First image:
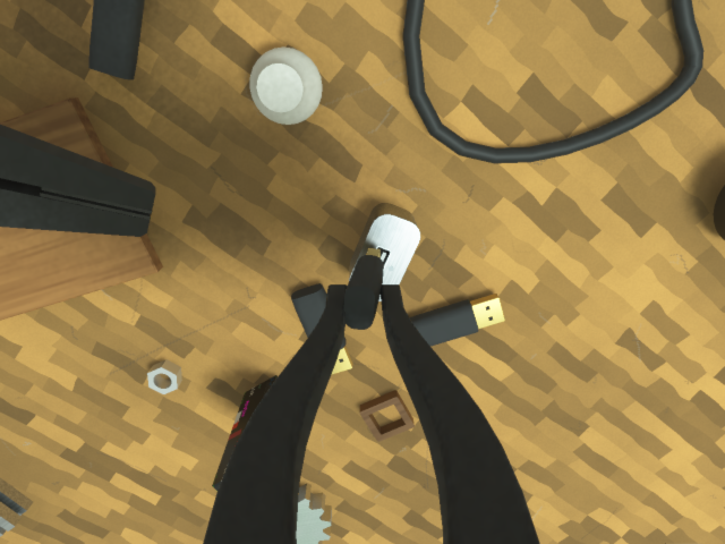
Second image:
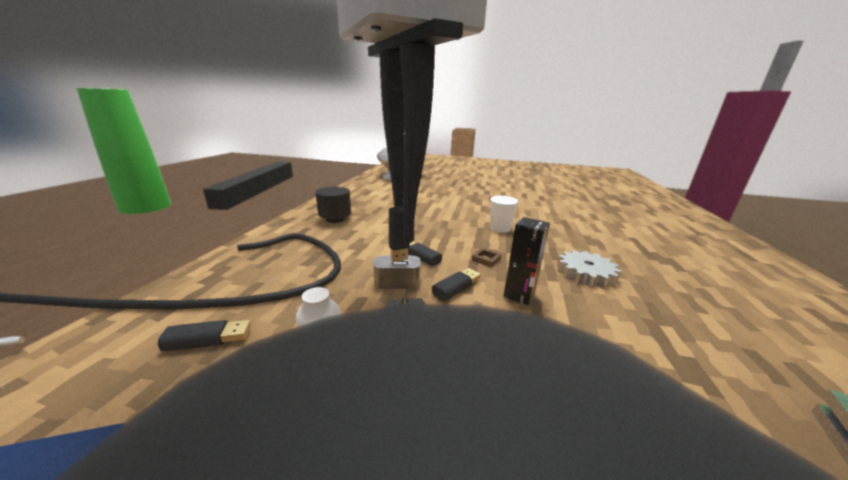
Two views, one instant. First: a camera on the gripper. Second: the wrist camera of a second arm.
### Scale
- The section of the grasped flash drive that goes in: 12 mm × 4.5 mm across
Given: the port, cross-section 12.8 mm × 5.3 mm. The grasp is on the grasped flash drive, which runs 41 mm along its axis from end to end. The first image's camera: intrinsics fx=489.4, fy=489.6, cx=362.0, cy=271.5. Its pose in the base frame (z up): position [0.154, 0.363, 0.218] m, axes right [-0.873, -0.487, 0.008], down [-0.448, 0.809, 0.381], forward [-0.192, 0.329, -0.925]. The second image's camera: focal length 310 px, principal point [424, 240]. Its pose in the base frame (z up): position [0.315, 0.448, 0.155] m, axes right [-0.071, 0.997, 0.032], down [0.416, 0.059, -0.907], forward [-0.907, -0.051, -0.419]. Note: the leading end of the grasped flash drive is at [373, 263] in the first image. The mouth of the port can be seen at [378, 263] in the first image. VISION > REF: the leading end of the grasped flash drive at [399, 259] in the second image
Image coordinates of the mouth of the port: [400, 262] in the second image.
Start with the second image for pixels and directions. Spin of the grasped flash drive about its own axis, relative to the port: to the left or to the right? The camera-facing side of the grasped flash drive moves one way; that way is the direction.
Right
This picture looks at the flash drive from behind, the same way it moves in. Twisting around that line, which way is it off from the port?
Counterclockwise.
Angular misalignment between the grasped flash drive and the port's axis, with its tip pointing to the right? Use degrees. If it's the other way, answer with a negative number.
0
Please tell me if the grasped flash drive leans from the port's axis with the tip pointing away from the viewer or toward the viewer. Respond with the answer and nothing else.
Away
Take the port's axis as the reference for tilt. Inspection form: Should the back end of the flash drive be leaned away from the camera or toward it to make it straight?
The back end should be leaned 8° away from the camera.
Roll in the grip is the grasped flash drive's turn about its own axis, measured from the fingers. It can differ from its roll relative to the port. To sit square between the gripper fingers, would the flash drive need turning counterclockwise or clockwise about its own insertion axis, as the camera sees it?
Counterclockwise
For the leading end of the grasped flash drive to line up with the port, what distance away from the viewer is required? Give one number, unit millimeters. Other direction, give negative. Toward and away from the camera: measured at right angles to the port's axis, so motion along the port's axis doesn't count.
2.3
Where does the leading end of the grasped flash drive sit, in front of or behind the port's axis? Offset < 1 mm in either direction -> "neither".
In front
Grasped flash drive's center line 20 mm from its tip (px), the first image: [367, 282]
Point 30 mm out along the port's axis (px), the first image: [381, 296]
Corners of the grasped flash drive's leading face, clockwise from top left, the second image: [390, 259], [406, 256], [408, 260], [392, 263]
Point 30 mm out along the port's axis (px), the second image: [400, 225]
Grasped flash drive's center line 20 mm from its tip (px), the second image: [399, 236]
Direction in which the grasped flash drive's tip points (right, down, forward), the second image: [-0.05, 0.84, 0.54]
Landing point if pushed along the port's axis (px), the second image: [399, 264]
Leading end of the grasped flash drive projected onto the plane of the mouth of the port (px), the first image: [373, 260]
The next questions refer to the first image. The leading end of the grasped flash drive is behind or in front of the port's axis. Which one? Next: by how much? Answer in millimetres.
1.6 mm in front
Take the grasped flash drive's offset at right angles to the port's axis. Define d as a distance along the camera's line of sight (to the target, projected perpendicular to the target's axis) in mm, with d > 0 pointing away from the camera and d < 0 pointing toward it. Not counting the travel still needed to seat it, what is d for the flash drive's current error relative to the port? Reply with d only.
-1.6
